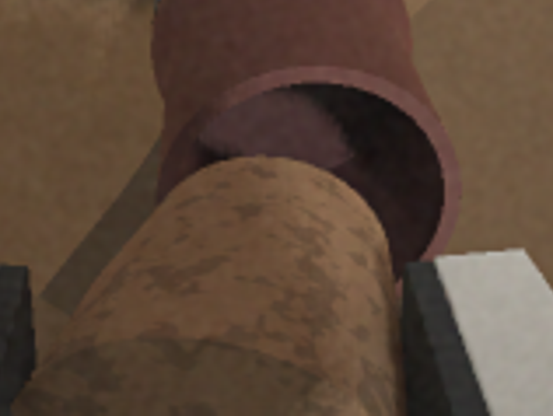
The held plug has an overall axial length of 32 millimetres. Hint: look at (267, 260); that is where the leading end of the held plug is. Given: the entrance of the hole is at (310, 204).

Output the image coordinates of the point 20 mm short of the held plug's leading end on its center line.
(230, 389)
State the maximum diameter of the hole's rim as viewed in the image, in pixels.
272 px
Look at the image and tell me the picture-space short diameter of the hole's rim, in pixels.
229 px
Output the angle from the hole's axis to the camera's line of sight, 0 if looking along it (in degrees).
28 degrees
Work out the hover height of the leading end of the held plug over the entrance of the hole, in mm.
9.9 mm
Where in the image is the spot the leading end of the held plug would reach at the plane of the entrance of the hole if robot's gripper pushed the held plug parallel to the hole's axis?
(263, 210)
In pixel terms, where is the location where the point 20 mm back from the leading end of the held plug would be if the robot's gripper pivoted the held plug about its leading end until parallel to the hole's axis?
(280, 389)
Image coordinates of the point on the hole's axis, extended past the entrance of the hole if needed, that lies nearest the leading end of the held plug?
(319, 253)
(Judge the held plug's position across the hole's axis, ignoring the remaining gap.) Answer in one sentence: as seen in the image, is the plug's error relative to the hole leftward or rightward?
Its error is leftward.
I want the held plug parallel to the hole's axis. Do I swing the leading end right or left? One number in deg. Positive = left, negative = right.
11
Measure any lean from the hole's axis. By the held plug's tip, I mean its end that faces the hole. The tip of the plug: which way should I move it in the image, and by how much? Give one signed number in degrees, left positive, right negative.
11°
